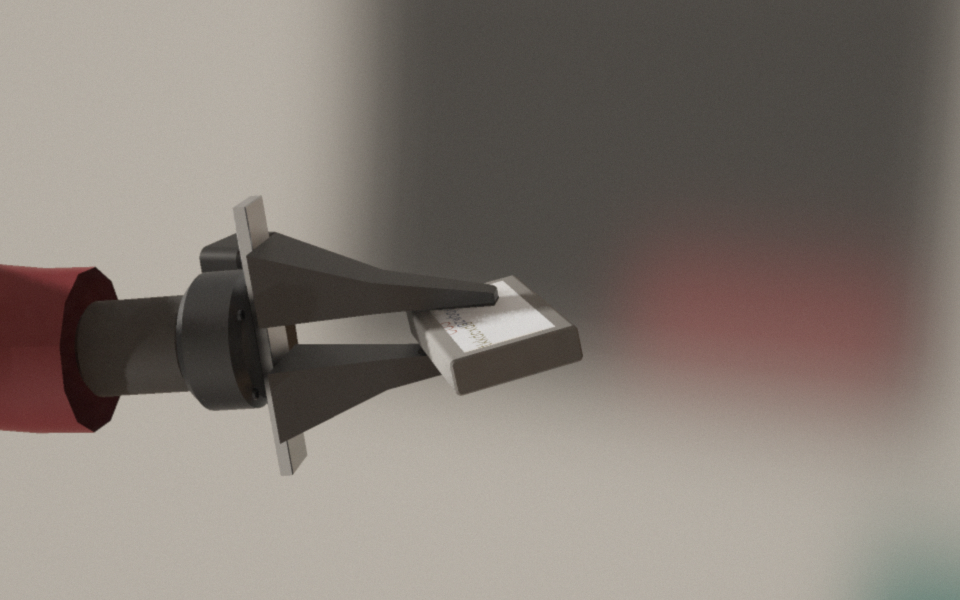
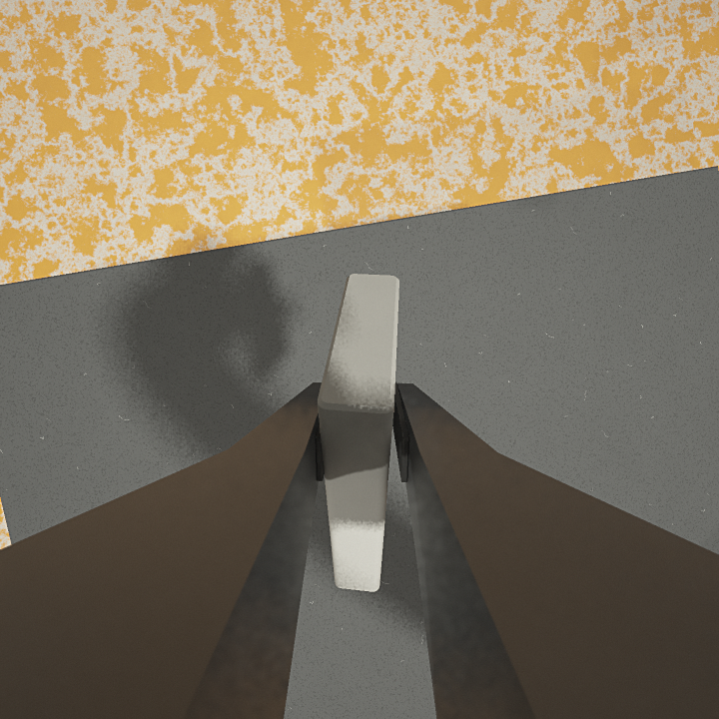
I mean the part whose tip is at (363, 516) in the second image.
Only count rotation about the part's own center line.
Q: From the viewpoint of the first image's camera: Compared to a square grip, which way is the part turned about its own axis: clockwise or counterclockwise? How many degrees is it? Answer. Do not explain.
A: Counterclockwise, 5°
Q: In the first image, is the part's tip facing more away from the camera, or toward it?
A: Toward
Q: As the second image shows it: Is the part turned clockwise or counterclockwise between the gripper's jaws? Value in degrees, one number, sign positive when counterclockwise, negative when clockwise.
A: -5
